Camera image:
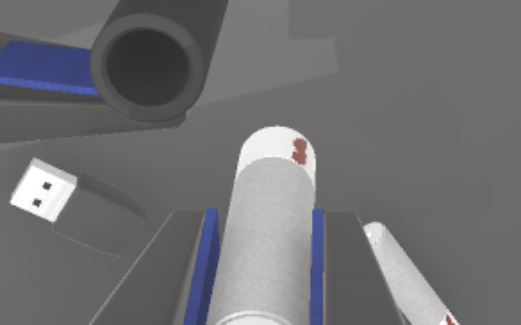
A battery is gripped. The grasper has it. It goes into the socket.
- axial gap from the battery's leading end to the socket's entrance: 0.7 mm
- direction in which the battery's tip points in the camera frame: [0.04, -0.37, 0.93]
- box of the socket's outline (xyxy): [105, 31, 188, 108]
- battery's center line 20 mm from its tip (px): (269, 232)
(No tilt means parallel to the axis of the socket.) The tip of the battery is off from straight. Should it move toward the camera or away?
toward
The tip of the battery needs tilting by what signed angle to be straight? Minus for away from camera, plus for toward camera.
+3°
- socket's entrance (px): (147, 70)
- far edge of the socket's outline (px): (139, 106)
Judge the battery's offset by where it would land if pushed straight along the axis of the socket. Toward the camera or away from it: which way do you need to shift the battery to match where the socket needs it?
Toward
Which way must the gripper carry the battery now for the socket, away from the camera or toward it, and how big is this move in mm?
Toward the camera, 8.0 mm.
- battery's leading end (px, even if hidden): (277, 159)
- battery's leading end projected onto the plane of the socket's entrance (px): (277, 157)
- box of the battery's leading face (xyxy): [241, 126, 313, 192]
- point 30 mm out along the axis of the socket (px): (97, 182)
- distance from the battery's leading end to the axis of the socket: 21.7 mm
